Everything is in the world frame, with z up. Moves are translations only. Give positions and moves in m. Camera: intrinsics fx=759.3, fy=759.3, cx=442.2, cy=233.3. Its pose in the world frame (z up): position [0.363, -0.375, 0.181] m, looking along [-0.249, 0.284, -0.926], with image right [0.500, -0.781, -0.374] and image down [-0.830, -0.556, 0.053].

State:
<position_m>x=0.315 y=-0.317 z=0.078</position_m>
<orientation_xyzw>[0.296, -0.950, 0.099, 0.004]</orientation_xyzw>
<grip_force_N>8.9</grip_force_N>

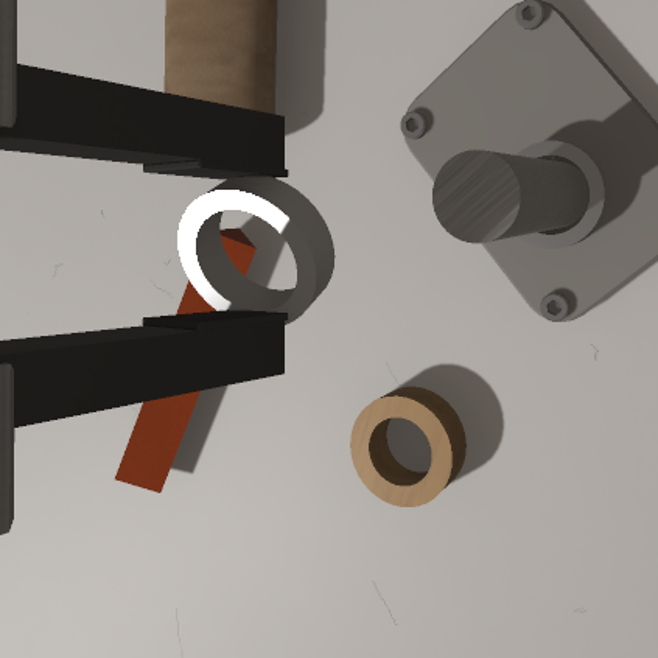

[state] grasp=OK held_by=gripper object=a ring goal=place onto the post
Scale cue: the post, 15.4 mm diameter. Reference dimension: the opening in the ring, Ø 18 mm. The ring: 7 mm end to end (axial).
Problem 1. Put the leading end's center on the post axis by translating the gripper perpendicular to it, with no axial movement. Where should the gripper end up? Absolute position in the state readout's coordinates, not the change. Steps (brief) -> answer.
Now at x=0.315 y=-0.317 z=0.078
Move by x=0.024 y=-0.023 z=0.000
x: 0.315 + 0.024 = 0.339
y: -0.317 - 0.023 = -0.340
z: 0.078 + 0.000 = 0.078
Answer: x=0.339 y=-0.340 z=0.078

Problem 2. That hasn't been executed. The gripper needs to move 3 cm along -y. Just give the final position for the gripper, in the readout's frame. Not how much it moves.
x=0.315 y=-0.347 z=0.078
